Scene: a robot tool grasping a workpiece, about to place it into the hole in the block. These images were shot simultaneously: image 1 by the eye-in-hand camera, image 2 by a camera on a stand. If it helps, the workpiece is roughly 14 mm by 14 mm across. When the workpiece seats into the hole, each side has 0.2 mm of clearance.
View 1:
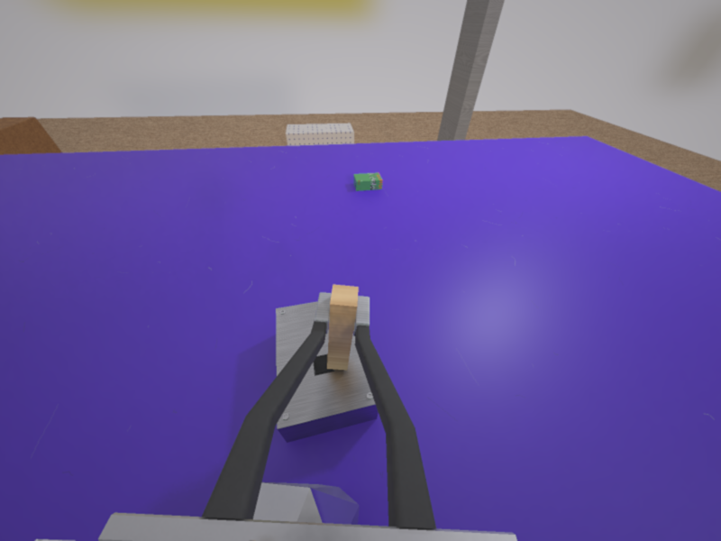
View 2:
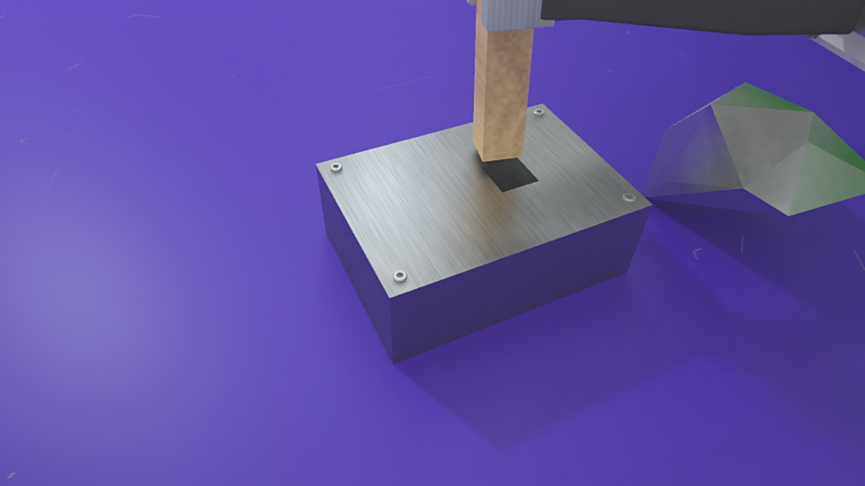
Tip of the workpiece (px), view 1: (338, 359)
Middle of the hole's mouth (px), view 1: (323, 364)
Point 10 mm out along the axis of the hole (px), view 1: (322, 357)
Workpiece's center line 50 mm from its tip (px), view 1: (342, 317)
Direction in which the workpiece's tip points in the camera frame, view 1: [-0.11, 0.73, 0.67]
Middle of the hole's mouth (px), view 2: (509, 174)
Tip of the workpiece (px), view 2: (497, 148)
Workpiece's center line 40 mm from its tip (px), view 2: (503, 35)
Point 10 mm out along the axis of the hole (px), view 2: (513, 150)
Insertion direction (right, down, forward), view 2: [-0.02, 0.70, 0.71]
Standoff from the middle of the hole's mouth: 0.3 cm
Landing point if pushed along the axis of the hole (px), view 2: (496, 155)
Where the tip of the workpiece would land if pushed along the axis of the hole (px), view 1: (338, 362)
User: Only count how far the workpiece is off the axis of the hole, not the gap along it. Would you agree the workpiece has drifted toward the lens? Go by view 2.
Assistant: No
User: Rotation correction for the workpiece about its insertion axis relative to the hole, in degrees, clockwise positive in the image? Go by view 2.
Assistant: -15
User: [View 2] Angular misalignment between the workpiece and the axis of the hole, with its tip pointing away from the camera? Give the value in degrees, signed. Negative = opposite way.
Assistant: -4
